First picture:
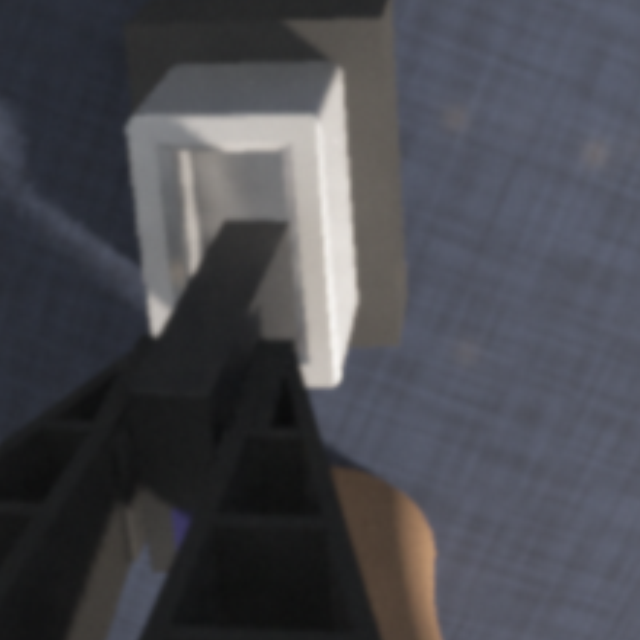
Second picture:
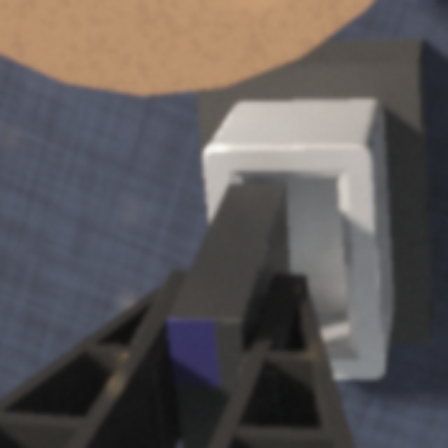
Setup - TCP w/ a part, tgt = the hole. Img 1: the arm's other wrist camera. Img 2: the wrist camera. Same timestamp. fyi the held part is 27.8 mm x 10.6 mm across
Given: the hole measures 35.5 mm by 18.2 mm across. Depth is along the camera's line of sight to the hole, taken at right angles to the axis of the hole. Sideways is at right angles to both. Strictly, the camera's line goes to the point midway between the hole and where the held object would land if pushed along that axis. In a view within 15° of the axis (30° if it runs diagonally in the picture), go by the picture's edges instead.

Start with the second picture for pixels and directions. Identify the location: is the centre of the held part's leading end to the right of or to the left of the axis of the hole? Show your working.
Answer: Leading end at [261, 253], hole at [295, 268]
Gap along the axis ≈ 5.0 mm
Pushed straight in, it lands at [265, 243]
Its miss has a component of 36.4 px to the left
Scale that way ≈ 5.29 px/mm
Offset = 36.4 / 5.29 = 6.9 mm
Final answer: left
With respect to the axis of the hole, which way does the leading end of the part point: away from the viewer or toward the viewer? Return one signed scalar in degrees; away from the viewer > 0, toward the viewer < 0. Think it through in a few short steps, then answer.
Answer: Leading end at [261, 253]
50 mm back along its center line: [219, 385]
If it were straight, that would be at [208, 385]
The difference has a component of 3.5 px toward the viewer
At about 5.65 px/mm, that's 3.5 / 5.65 = 0.6 mm
Its back end leans asin(0.6 / 50) = 1° that way, so its leading end points away from the viewer
Final answer: 1
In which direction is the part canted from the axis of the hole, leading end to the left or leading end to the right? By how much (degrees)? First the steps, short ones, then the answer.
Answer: Leading end at [261, 253]
50 mm back along its center line: [219, 385]
If it were straight, that would be at [208, 385]
The difference has a component of 9.9 px to the right
At about 6.75 px/mm, that's 9.9 / 6.75 = 1.5 mm
Its back end leans asin(1.5 / 50) = 2° that way, so its leading end points to the left
Final answer: 2° left
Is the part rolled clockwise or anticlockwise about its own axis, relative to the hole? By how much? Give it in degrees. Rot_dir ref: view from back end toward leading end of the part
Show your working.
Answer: Across its leading end, its midline runs from [233, 253] to [289, 253]
Matched to the hole, that would run from [233, 254] to [289, 253]
So it's rolled about 1° clockwise
Final answer: 1° clockwise
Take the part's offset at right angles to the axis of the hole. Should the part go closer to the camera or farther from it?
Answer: Farther
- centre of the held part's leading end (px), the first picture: [263, 299]
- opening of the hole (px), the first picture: [233, 257]
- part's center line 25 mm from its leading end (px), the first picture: [230, 372]
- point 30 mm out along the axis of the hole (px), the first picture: [196, 340]
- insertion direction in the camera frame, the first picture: [0.01, -0.28, 0.96]
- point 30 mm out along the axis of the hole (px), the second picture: [271, 340]
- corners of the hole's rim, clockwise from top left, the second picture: [240, 181], [337, 179], [349, 350], [256, 350]
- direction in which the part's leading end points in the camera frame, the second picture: [-0.04, -0.23, 0.97]
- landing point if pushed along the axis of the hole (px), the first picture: [267, 286]
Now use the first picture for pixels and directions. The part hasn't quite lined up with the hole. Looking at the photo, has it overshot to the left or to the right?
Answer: It has overshot to the right.
